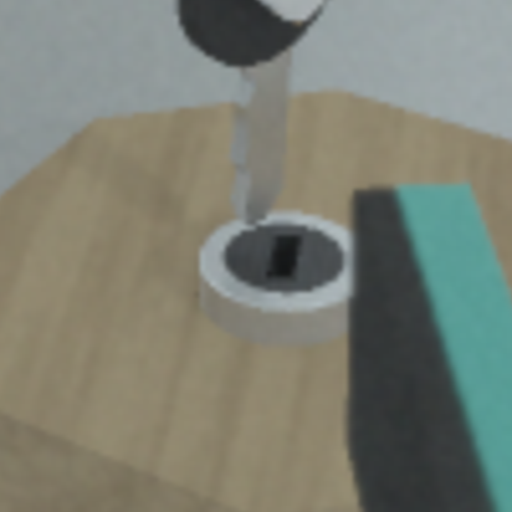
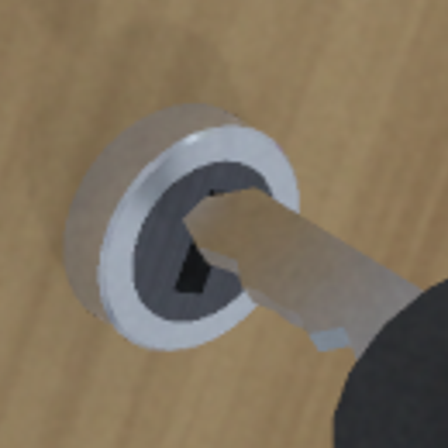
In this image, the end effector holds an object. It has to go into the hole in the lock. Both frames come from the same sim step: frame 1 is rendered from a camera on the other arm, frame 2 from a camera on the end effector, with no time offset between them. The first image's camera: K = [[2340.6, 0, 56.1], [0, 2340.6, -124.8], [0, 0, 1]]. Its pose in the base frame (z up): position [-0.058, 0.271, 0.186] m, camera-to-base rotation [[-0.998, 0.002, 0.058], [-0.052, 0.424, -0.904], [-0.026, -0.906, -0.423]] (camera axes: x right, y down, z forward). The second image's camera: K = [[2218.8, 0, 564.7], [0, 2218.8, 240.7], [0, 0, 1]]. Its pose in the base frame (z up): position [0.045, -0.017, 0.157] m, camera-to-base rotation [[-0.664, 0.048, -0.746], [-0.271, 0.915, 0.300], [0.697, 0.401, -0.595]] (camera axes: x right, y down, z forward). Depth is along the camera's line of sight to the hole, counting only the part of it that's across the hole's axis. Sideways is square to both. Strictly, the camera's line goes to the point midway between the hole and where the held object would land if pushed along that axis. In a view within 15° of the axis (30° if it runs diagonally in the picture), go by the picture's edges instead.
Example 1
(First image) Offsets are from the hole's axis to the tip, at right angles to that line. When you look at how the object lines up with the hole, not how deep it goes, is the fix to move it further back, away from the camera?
No
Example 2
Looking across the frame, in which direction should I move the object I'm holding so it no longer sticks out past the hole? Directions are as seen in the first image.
To the right.
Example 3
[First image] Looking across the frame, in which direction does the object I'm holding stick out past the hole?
To the left.
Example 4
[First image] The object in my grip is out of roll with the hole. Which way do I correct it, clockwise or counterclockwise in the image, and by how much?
Counterclockwise, by 36°.
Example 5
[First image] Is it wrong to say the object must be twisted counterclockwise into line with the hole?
No
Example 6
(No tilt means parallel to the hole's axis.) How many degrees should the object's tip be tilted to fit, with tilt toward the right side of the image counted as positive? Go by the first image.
2°
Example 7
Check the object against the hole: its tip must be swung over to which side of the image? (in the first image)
Right
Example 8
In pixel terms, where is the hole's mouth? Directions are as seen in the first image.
(284, 257)
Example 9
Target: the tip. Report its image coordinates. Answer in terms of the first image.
(251, 218)
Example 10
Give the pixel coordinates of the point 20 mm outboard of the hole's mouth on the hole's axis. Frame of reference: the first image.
(287, 107)
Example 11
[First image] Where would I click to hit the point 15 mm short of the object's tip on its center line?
(256, 107)
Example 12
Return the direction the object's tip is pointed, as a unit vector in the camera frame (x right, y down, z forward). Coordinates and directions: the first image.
[-0.01, 0.90, 0.43]
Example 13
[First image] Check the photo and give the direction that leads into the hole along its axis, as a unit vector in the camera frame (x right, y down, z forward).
[0.03, 0.91, 0.42]
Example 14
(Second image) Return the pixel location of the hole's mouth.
(205, 242)
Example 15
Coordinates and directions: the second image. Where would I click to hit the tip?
(200, 217)
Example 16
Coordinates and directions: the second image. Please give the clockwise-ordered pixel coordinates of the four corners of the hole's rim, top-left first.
(209, 189), (238, 193), (201, 294), (172, 291)
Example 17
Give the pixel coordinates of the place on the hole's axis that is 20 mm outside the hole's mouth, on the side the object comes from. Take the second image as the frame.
(366, 349)
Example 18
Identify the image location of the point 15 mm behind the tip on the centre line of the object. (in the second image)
(327, 299)
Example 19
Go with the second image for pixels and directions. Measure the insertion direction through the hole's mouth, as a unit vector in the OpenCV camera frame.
[-0.70, -0.40, 0.59]
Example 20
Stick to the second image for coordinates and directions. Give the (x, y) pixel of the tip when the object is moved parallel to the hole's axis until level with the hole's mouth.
(177, 203)
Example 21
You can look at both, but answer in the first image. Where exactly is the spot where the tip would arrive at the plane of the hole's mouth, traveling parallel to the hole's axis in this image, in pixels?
(250, 239)
